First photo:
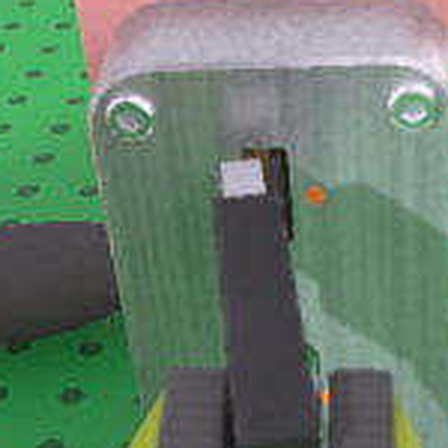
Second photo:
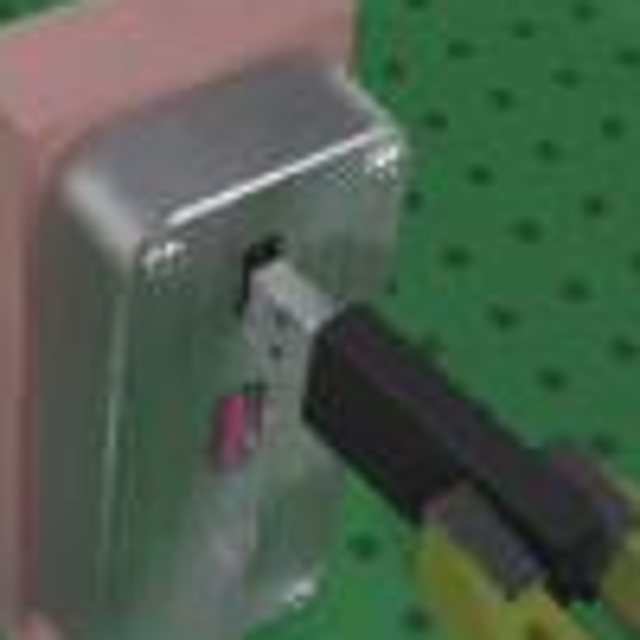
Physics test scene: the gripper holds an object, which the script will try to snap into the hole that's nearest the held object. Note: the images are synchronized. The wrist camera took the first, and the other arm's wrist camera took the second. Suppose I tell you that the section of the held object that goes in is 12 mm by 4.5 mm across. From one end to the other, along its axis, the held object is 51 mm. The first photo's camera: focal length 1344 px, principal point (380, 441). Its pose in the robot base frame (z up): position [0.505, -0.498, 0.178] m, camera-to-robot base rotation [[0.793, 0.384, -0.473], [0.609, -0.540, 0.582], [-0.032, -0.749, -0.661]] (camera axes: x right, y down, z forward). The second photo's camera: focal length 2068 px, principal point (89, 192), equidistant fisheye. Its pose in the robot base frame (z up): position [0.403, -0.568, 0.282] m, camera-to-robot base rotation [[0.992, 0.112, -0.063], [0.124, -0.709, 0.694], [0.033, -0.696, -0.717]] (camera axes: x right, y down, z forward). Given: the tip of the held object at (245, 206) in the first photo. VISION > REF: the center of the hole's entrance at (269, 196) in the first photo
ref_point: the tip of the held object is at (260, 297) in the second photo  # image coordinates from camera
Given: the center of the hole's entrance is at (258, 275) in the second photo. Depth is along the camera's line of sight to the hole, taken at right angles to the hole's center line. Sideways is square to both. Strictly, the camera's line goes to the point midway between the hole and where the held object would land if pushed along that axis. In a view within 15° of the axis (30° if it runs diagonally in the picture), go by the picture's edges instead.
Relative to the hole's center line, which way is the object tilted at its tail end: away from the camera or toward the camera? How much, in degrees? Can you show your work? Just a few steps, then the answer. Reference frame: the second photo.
If it were straight, the object would be seen about 60° from end-on
It's seen about 64° from end-on
Its tail end leans 64 - 60 = 4° away from the camera, so its tip points toward the camera
Answer: Away, 4 deg

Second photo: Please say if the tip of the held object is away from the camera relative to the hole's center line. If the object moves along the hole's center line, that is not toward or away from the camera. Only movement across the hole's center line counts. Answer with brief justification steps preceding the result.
The second photo: tip at (260, 297), hole at (258, 275)
The first photo: tip at (245, 206), hole at (269, 196)
Let g be the gap along the axis, d the offset away from the second photo's camera, and s the offset to the right in the second photo
s ≈ -1.6 mm
In the second photo it looks 2.2 mm out along the axis: 0.86 g + 0.51 d = 2.2
In the first photo it looks -2.7 mm across the axis (right is positive): 0.64 d + 0.77 s = -2.7
Solving: g = 3.9 mm, d = -2.3 mm
Answer: No

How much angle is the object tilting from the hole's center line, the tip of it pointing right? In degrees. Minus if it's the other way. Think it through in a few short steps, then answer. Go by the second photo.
Tip at (260, 297)
50 mm back along its center line: (561, 572)
If it were straight, that would be at (518, 599)
The difference has a component of 50.8 px right
At about 9.19 px/mm, that's 50.8 / 9.19 = 5.5 mm
Its tail end leans asin(5.5 / 50) = 6° that way, so its tip points left
Answer: -6

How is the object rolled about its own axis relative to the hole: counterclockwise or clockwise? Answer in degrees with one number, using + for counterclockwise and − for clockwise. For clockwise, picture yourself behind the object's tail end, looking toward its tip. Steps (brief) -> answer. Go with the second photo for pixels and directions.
Across its tip, its midline runs from (246, 306) to (274, 289)
Matched to the hole, that would run from (246, 306) to (274, 289)
So it's rolled about 0°
Answer: 0

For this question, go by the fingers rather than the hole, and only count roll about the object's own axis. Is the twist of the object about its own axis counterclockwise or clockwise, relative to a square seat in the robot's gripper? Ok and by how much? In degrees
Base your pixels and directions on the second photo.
Counterclockwise, 3 deg
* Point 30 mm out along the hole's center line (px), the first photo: (255, 352)
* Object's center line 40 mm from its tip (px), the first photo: (275, 433)
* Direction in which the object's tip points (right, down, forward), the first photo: [-0.15, -0.66, 0.74]
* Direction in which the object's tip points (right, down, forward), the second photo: [-0.63, -0.58, 0.52]
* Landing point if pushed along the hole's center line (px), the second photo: (241, 276)
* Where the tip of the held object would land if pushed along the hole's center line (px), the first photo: (247, 188)

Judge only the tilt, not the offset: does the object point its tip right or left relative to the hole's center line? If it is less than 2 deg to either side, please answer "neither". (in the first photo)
Left

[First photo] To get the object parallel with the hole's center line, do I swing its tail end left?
Yes
